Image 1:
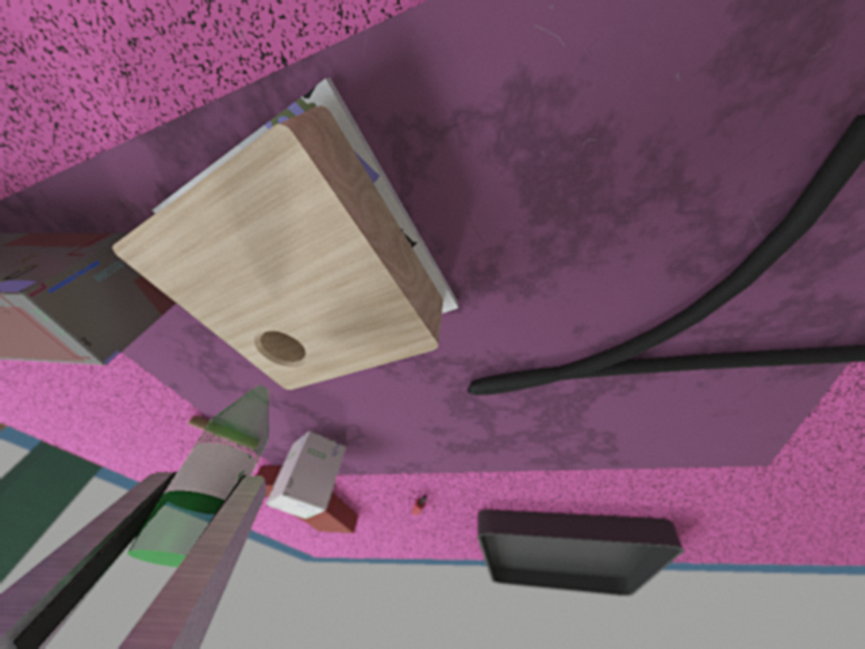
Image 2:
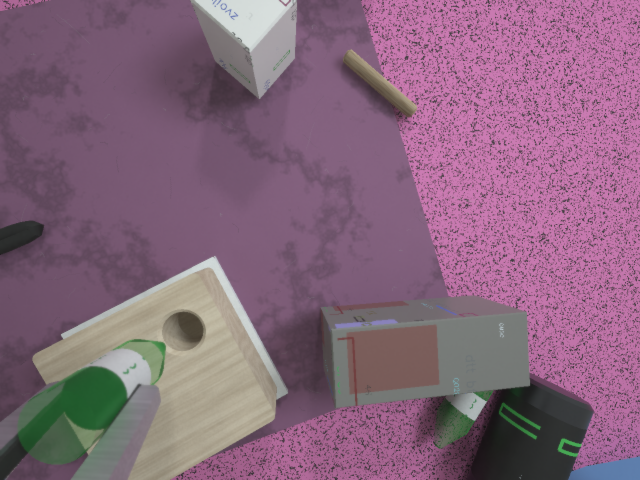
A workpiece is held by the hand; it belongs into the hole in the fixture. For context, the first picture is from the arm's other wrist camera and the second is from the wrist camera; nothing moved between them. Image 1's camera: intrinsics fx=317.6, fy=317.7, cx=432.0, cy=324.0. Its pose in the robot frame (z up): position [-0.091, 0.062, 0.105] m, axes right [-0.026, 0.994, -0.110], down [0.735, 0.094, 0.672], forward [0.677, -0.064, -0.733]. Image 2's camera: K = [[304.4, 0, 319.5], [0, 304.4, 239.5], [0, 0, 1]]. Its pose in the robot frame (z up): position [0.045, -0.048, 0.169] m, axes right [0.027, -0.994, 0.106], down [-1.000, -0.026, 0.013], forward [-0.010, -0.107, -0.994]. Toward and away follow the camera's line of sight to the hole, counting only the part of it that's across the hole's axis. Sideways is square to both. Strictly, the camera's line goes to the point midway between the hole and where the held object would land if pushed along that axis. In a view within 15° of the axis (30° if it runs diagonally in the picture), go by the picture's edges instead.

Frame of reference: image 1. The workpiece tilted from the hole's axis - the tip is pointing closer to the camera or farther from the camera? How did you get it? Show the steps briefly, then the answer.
If it were straight, the workpiece would be seen about 62° from end-on
It's seen about 60° from end-on
Its tail end leans 62 - 60 = 2° closer to the camera, so its tip points farther from the camera
=> Farther
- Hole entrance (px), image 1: (281, 349)
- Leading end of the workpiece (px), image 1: (262, 389)
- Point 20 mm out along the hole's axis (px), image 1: (254, 392)
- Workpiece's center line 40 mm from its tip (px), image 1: (191, 519)
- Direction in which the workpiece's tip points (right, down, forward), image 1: [0.04, -0.67, 0.74]
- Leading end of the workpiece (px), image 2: (160, 347)
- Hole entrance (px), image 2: (181, 332)
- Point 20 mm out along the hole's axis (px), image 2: (163, 349)
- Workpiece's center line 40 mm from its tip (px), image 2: (84, 406)
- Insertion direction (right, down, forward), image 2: [-0.11, -0.01, 0.99]
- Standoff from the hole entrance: 18.3 mm
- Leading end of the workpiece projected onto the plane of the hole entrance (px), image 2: (177, 332)
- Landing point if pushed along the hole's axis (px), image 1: (286, 350)

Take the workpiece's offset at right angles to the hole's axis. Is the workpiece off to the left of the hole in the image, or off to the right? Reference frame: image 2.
It's off to the left.

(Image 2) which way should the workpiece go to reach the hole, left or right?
right
